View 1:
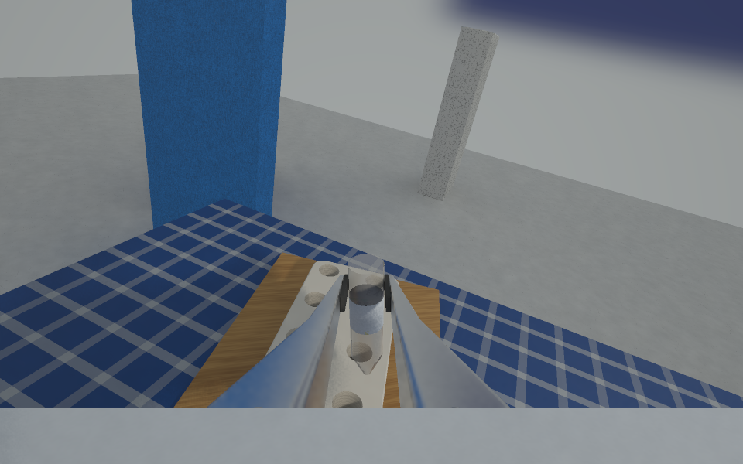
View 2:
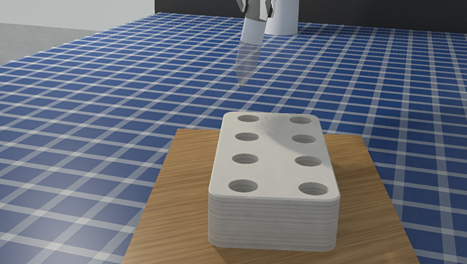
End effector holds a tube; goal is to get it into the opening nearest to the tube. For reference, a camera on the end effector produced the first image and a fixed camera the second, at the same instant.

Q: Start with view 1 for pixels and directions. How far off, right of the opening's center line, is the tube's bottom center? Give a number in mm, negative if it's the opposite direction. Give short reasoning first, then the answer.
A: Bottom at (366, 372), opening at (347, 404)
Gap along the axis ≈ 28.2 mm
Pushed straight in, it lands at (358, 404)
Its miss has a component of 10.8 px right
Scale that way ≈ 1.69 px/mm
Offset = 10.8 / 1.69 = 6.4 mm
So: 6.4
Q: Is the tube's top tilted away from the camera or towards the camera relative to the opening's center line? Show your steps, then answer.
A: Bottom at (366, 372)
50 mm back along its center line: (366, 301)
If it were straight, that would be at (385, 302)
The difference has a component of 2.2 px towards the camera
At about 1.26 px/mm, that's 2.2 / 1.26 = 1.7 mm
Its top leans asin(1.7 / 50) = 2° that way, so its bottom points away from the camera
So: Towards
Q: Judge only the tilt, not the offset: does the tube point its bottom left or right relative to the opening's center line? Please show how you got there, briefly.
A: Bottom at (366, 372)
50 mm back along its center line: (366, 301)
If it were straight, that would be at (385, 302)
The difference has a component of 18.4 px left
At about 2.02 px/mm, that's 18.4 / 2.02 = 9.1 mm
Its top leans asin(9.1 / 50) = 10° that way, so its bottom points right
So: Right
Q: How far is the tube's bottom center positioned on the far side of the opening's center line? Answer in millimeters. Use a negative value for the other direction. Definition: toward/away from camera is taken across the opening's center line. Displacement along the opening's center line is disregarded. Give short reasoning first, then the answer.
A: View 1: bottom at (366, 372), opening at (347, 404)
View 2: bottom at (241, 85), opening at (248, 118)
Let g be the gap along the axis, d the offset away from view 1's camera, and s the offset to the right in view 1
s ≈ 6.4 mm
In view 1 it looks 18.5 mm out along the axis: 0.61 g + 0.79 d - 0.02 s = 18.5
In view 2 it looks 26.1 mm out along the axis: 0.95 g - 0.32 d + 0.01 s = 26.1
Solving: g = 28.1 mm, d = 1.9 mm
So: 1.9
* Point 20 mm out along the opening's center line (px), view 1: (352, 381)
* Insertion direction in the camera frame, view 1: [-0.19, 0.86, 0.47]
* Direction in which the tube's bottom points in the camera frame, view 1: [0.00, 0.88, 0.48]
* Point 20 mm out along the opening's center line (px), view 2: (249, 95)
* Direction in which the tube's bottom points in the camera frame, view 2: [-0.21, 0.93, 0.32]
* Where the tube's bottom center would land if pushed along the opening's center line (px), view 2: (240, 118)
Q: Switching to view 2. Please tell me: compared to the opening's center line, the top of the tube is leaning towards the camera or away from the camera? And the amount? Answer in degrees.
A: 1 degree away
